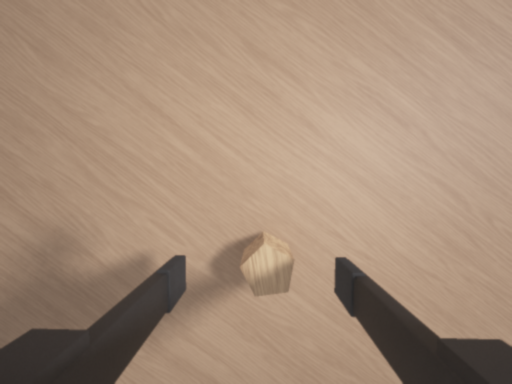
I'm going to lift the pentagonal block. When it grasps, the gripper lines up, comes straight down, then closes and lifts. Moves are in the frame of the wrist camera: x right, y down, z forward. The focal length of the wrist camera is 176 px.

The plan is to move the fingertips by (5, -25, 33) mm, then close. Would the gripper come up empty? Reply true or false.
true

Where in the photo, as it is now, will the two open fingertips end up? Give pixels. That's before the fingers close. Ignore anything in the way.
(206, 229) and (323, 230)

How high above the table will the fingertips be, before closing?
22 mm

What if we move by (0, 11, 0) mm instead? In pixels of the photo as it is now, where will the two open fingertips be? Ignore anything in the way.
(186, 287) and (334, 290)

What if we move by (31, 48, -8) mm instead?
(226, 348) and (385, 352)

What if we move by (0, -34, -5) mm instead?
(183, 228) and (337, 229)

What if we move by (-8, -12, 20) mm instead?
(186, 248) and (314, 249)

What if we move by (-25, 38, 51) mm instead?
(181, 286) and (286, 288)

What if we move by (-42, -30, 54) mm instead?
(166, 219) and (269, 220)

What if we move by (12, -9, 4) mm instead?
(204, 257) and (348, 259)

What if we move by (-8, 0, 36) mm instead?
(192, 254) and (307, 256)
